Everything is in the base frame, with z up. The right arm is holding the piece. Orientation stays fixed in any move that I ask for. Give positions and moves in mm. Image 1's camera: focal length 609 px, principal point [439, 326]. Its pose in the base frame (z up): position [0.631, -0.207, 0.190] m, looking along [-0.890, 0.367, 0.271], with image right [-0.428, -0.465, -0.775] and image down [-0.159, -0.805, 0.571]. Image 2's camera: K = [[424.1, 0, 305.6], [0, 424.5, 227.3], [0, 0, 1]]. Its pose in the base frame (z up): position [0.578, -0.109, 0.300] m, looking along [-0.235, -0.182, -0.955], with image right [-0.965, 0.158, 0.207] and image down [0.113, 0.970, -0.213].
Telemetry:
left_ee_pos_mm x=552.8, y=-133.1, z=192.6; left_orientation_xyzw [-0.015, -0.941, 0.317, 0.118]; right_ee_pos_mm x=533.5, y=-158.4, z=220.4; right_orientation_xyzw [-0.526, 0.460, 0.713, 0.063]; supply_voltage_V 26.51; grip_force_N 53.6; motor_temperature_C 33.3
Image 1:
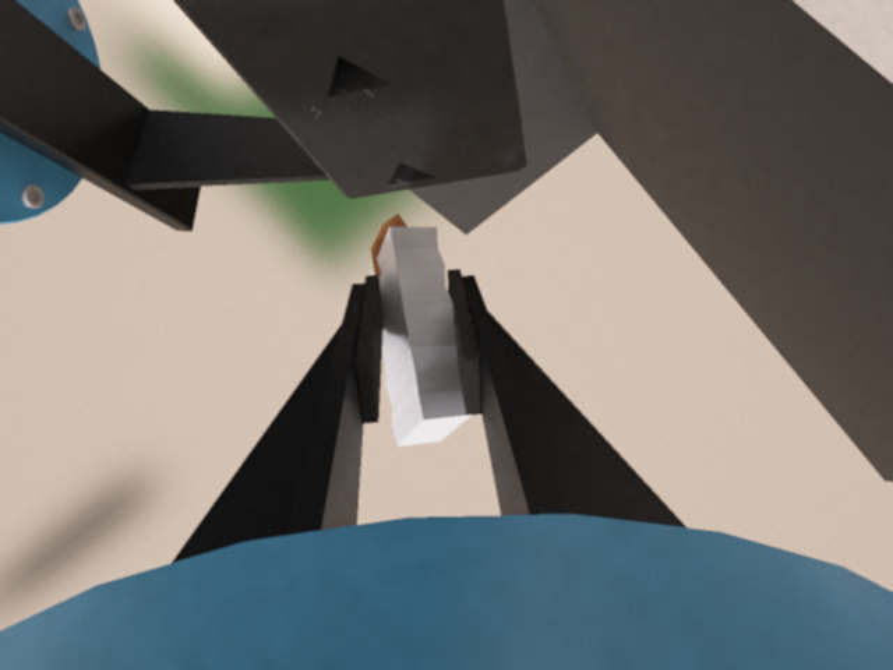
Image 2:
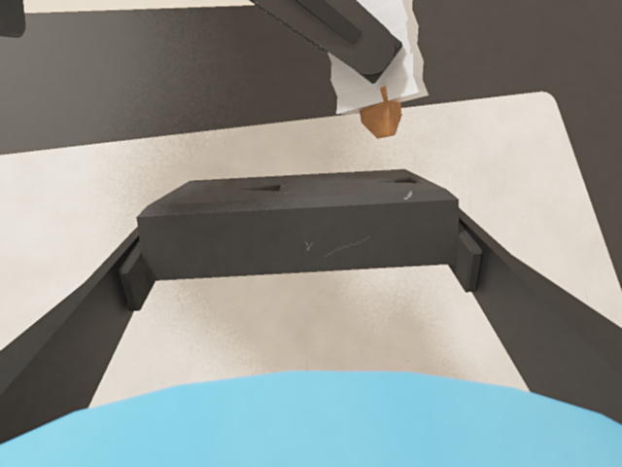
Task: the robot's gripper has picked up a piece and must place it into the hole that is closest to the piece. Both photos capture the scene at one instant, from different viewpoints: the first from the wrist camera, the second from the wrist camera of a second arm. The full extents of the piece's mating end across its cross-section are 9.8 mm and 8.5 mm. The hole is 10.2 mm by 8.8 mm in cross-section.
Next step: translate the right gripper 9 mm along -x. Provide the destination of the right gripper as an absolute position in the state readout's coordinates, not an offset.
x=524.5, y=-158.4, z=220.4
